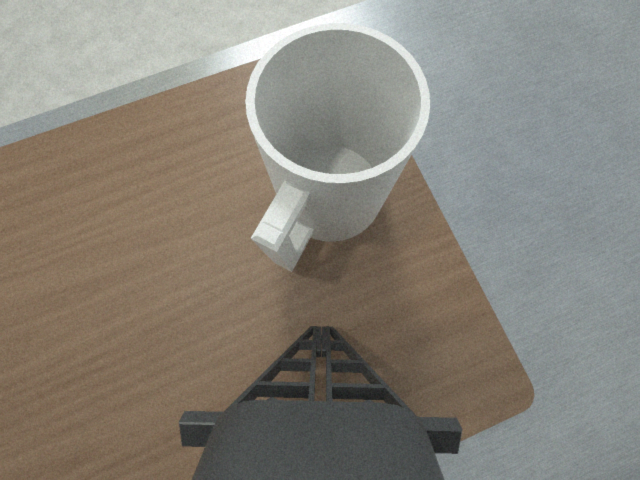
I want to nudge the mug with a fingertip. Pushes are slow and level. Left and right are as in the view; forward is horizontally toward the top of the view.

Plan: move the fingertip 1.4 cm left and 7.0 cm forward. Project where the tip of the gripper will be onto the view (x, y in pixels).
(300, 216)

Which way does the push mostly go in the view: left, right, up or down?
up

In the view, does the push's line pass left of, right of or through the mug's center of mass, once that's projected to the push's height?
Left of it

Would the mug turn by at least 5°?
Yes
